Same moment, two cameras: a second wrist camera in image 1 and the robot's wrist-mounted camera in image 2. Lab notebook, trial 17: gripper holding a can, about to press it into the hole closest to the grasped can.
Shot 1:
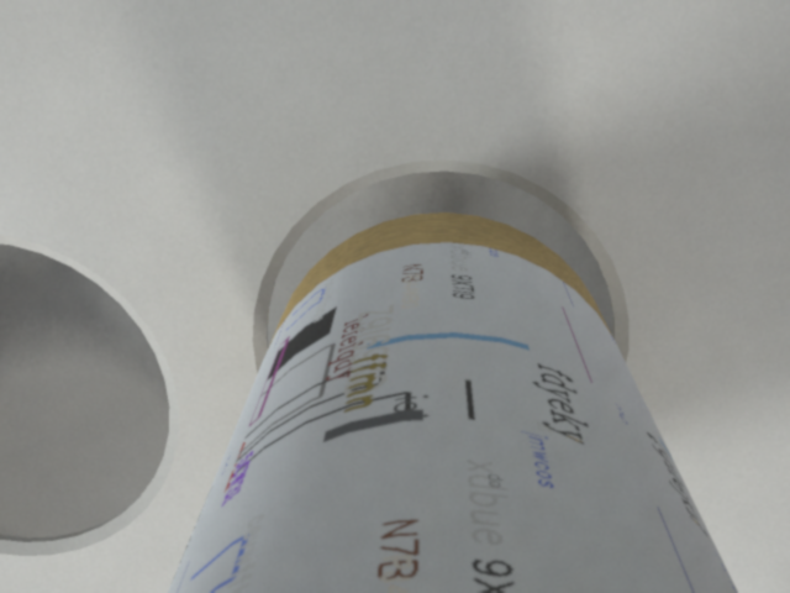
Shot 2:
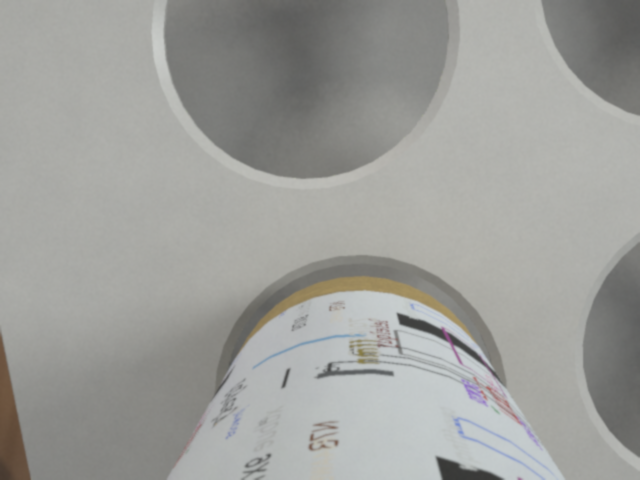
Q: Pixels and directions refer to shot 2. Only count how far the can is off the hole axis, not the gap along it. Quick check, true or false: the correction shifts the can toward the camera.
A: False
